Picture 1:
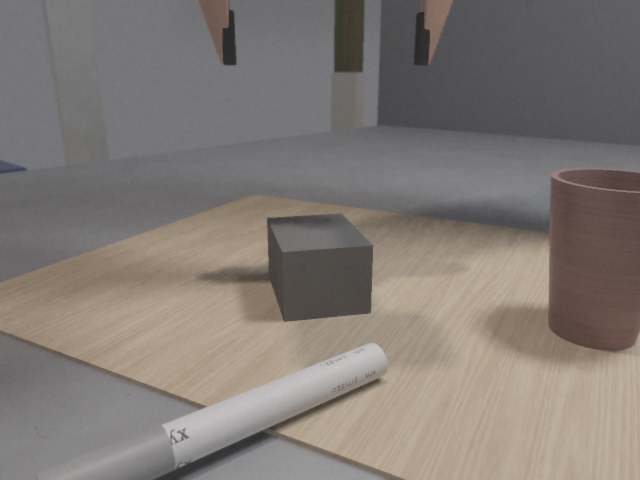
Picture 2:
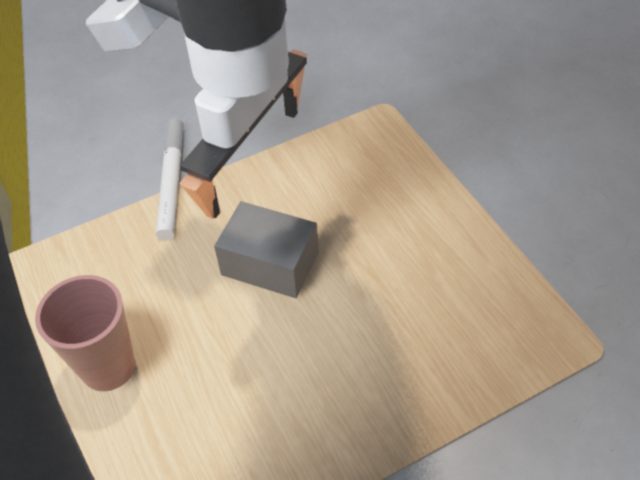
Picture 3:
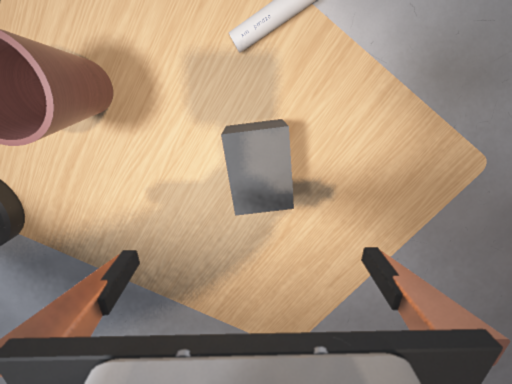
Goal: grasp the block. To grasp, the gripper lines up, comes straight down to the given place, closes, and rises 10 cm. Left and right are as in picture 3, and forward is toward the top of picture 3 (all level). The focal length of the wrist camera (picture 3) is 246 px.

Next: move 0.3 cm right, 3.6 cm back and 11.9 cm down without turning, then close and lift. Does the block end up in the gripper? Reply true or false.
false

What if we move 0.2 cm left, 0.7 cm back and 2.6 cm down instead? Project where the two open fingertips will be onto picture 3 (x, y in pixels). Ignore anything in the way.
(157, 237) and (337, 235)

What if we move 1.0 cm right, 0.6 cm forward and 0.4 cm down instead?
(161, 239) and (380, 237)

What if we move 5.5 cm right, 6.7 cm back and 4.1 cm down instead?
(257, 294) and (397, 292)
